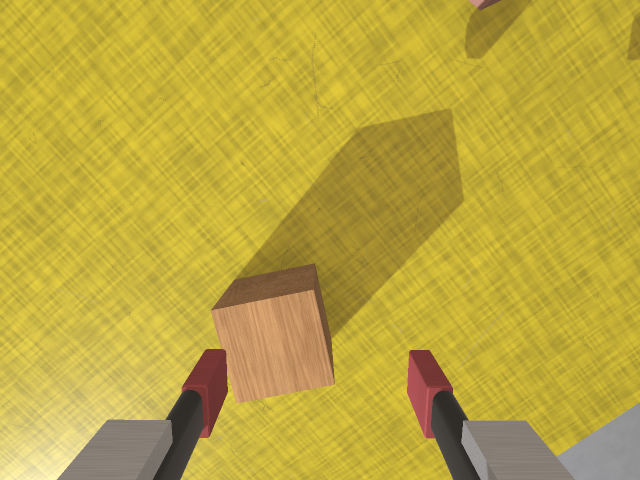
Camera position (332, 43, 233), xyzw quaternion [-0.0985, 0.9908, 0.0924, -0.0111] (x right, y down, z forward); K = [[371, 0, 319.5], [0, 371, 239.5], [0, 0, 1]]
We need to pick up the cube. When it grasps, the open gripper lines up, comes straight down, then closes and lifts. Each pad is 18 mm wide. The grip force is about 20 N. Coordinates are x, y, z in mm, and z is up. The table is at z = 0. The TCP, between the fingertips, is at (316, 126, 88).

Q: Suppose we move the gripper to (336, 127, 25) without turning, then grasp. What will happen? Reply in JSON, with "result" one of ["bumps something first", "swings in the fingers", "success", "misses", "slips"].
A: {"result": "success"}

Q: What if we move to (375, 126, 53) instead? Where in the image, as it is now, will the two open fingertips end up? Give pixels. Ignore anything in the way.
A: (129, 314) and (279, 314)

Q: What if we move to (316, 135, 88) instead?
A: (223, 391) and (402, 392)

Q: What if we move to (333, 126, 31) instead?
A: (222, 313) and (356, 314)
